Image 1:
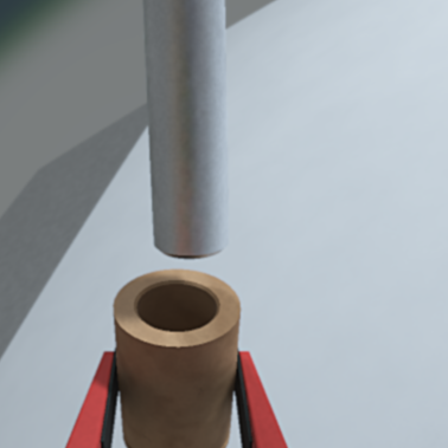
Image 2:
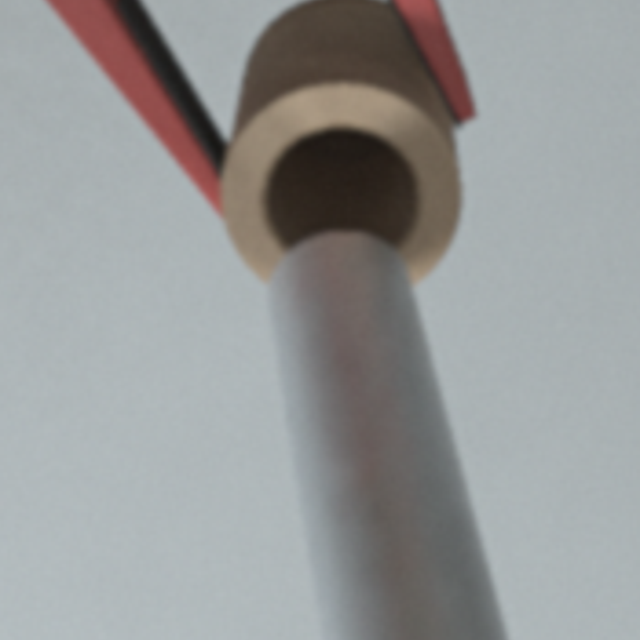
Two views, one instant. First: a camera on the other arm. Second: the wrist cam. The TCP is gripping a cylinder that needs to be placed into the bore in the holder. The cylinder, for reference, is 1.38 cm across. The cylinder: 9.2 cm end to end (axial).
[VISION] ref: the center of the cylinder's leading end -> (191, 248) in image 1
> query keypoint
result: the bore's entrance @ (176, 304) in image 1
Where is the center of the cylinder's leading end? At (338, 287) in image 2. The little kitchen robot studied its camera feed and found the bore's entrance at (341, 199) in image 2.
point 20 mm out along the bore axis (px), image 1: (177, 210)
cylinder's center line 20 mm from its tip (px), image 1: (188, 140)
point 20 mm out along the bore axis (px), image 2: (339, 278)
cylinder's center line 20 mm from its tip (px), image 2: (364, 412)
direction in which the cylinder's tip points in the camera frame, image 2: [-0.17, -0.61, 0.78]
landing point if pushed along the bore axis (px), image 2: (339, 249)
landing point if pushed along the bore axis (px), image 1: (190, 289)
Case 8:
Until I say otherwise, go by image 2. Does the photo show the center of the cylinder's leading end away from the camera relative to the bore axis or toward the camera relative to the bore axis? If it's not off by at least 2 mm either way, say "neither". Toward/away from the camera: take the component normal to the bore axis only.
away
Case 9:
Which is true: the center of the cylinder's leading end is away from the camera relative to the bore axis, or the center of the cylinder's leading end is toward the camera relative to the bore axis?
away
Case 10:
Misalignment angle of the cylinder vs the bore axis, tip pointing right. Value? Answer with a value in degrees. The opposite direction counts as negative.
-8
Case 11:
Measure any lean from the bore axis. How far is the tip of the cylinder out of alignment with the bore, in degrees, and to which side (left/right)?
8 degrees, left
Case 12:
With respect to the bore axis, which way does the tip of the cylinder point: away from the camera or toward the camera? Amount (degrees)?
toward, 10°
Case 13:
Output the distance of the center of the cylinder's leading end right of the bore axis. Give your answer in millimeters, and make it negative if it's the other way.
-0.1
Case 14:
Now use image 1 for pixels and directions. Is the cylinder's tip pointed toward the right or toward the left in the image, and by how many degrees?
Toward the right, 2°
